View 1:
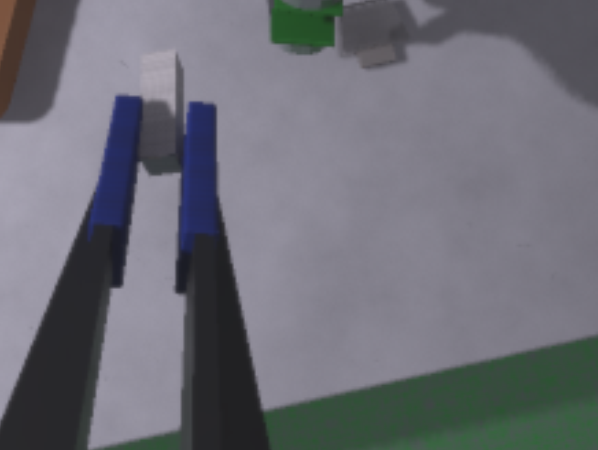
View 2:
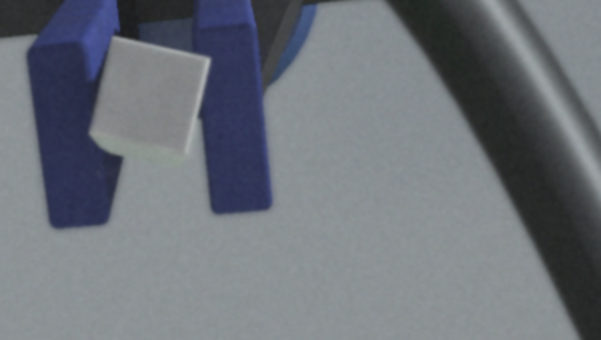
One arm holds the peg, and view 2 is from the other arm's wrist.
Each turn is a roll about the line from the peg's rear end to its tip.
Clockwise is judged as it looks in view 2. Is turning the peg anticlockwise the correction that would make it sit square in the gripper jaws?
yes
